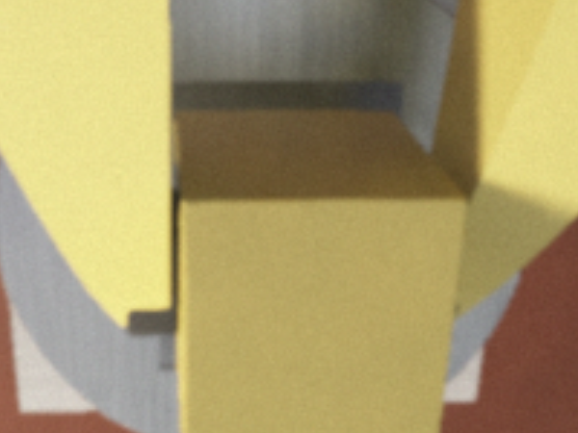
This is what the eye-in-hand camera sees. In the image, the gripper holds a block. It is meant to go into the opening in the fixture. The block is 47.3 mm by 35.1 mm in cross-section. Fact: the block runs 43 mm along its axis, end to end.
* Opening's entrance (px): (276, 232)
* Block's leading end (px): (281, 246)
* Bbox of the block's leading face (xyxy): [174, 110, 392, 371]
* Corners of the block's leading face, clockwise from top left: (174, 110), (392, 110), (373, 367), (178, 371)
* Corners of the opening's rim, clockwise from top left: (152, 82), (403, 81), (382, 366), (159, 371)
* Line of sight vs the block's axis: 23°
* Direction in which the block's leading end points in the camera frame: [0.00, -0.47, 0.88]
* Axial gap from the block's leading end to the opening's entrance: 7 mm
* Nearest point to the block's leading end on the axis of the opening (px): (281, 246)
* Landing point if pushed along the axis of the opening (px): (276, 232)
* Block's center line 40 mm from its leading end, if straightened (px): (316, 359)

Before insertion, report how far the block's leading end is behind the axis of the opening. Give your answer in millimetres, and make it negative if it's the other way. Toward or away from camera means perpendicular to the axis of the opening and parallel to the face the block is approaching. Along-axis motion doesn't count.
0
